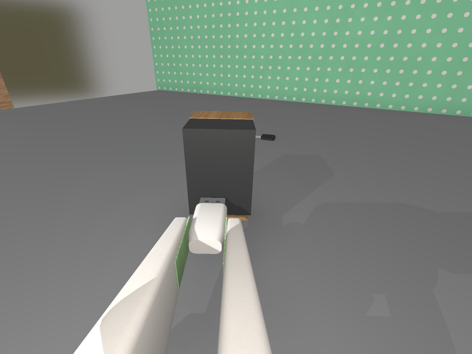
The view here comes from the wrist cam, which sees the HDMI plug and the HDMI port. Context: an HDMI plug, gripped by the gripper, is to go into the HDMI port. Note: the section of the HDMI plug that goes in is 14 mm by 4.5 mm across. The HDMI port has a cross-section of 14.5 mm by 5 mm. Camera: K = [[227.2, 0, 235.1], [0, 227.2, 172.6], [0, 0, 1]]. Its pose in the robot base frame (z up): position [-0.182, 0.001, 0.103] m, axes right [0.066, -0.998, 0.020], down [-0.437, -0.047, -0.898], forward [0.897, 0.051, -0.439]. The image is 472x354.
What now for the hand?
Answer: It's lined up and straight, so guide it straight in.

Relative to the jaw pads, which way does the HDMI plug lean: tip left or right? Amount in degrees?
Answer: 0 degrees

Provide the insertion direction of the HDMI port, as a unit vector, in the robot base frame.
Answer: [1.00, 0.07, 0.00]

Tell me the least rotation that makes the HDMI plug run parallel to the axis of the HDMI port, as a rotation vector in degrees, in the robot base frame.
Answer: [0, 0, 0]

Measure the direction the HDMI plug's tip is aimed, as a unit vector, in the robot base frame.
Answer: [1.00, 0.06, 0.00]

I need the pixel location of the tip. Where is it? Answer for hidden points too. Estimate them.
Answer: [213, 200]

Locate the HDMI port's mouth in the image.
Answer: [213, 200]

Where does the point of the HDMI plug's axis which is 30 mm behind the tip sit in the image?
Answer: [206, 236]

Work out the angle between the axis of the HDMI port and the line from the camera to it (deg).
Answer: 33 degrees

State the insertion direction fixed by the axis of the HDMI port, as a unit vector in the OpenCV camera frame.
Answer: [0.00, -0.44, 0.90]

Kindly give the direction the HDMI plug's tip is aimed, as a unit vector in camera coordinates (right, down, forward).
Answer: [0.00, -0.44, 0.90]

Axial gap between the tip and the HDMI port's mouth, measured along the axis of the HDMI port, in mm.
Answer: 0.2 mm

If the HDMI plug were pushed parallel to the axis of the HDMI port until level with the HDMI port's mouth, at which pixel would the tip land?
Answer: [213, 200]
